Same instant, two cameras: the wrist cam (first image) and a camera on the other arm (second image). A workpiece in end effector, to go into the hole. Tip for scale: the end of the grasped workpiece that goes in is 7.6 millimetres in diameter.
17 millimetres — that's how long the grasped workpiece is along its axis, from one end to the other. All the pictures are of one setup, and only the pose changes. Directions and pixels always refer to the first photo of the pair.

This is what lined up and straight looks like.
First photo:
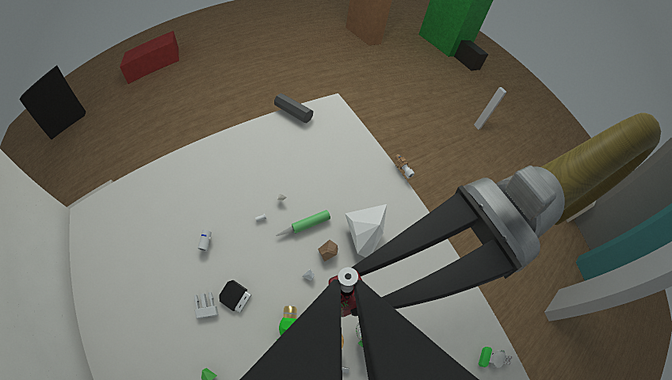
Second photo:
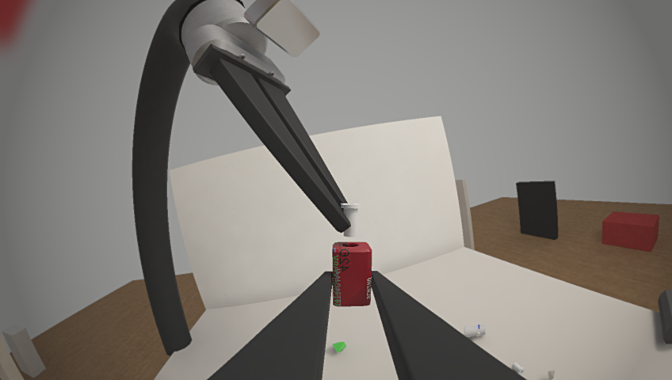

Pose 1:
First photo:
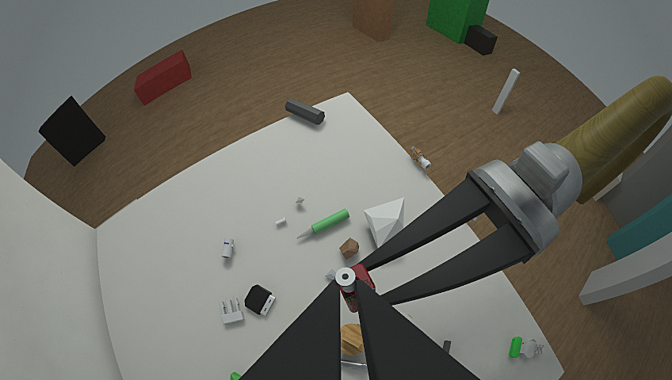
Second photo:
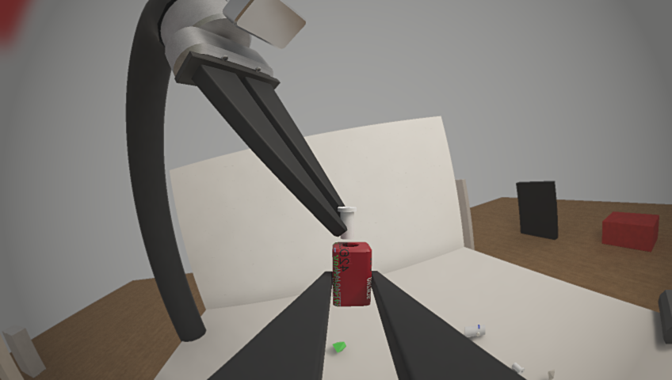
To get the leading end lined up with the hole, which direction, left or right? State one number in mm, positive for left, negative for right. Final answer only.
-2.9
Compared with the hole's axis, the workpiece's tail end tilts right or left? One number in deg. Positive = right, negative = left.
0.0
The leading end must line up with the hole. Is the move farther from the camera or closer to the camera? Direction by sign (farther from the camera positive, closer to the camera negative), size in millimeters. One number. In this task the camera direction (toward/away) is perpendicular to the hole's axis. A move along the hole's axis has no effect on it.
+2.1
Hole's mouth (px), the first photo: (352, 283)
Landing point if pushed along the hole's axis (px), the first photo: (349, 288)
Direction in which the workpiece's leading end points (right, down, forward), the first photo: [0.12, 0.63, 0.76]
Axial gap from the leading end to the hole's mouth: 3.0 mm

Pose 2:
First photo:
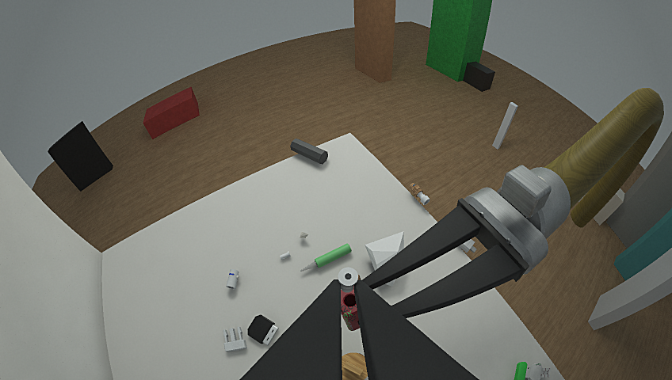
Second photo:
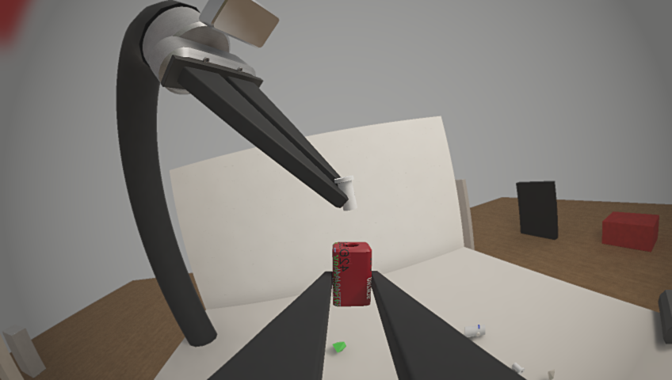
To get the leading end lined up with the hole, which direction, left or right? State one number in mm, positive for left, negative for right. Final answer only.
+0.3
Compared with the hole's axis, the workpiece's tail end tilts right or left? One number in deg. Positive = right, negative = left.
+6.4
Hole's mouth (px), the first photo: (350, 300)
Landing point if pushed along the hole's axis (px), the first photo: (350, 300)
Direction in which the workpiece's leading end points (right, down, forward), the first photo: [-0.02, 0.64, 0.77]
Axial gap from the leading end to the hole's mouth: 19.6 mm

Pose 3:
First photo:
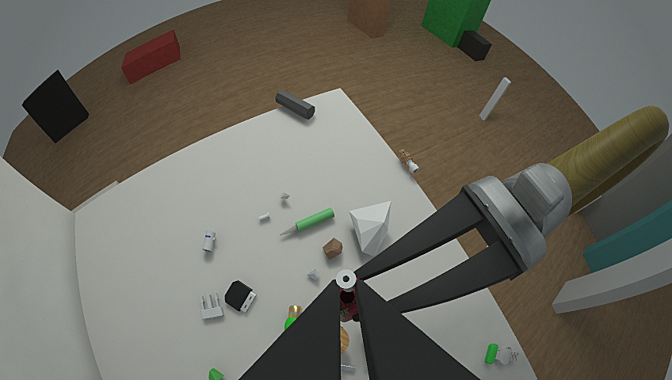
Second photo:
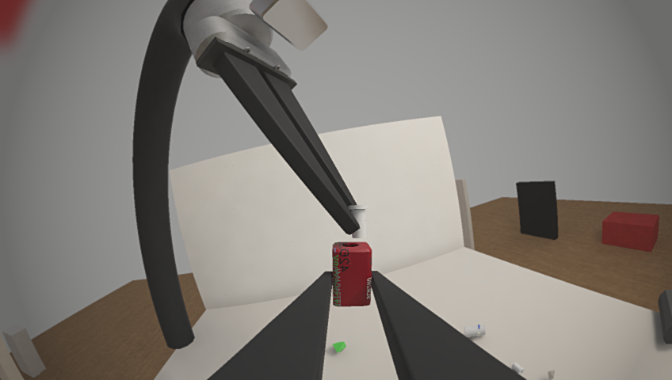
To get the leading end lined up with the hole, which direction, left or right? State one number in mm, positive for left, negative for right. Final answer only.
+0.8
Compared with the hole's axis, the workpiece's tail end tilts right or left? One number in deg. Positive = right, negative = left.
-4.8
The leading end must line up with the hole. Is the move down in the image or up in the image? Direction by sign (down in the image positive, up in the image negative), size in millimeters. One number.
+5.3
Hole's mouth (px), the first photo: (347, 296)
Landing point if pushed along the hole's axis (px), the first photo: (348, 287)
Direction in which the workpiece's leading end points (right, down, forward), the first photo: [0.10, 0.55, 0.83]
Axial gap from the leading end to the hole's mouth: 4.6 mm

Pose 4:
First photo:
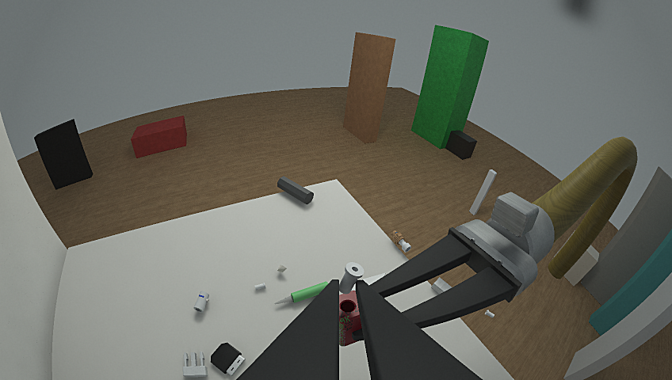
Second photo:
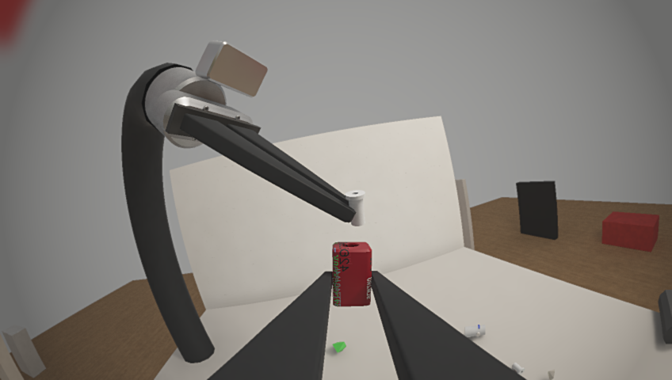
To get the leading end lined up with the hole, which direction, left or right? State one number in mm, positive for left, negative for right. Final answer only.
-2.4
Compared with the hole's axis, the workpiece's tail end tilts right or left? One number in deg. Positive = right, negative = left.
+18.1
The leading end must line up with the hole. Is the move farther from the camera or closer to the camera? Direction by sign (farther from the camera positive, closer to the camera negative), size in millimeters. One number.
-3.5
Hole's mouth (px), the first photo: (347, 305)
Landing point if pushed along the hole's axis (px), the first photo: (343, 301)
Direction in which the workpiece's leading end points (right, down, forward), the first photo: [-0.33, 0.85, 0.42]
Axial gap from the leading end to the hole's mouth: 11.8 mm
